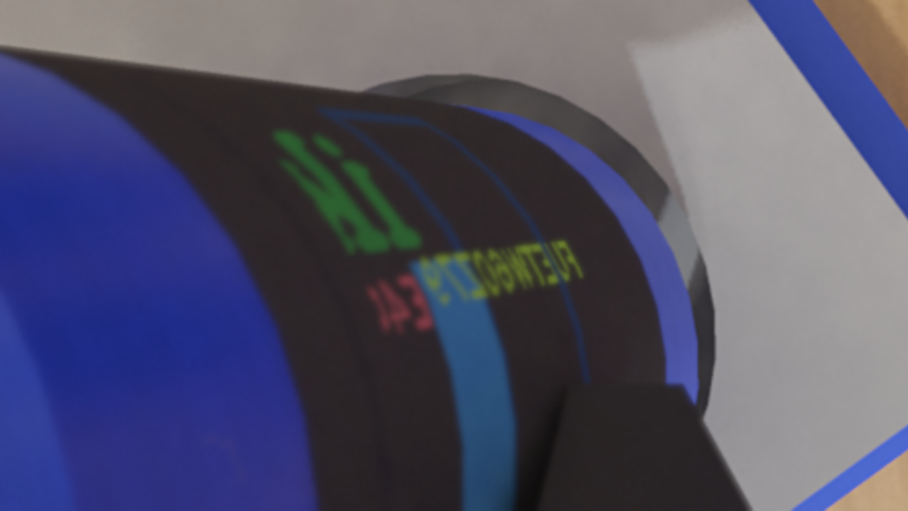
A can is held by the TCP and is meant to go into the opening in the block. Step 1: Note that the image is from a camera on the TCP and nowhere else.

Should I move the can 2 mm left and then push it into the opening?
No. Tilt the can's back end 10 degrees right and 2 degrees down in the image, pivoting on its leading end. Then make that move, and slide it straight in.
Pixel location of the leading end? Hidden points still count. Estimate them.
(460, 359)
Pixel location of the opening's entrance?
(451, 338)
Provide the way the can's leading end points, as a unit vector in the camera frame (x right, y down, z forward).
[0.19, 0.08, 0.98]
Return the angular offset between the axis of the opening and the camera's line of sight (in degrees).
16
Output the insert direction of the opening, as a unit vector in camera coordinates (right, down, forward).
[0.02, 0.04, 1.00]
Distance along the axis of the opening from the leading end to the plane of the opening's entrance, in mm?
5 mm
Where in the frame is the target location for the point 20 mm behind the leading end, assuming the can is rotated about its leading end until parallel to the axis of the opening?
(384, 411)
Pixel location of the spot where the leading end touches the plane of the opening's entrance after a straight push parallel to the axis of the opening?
(473, 350)
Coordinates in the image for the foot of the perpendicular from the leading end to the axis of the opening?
(436, 347)
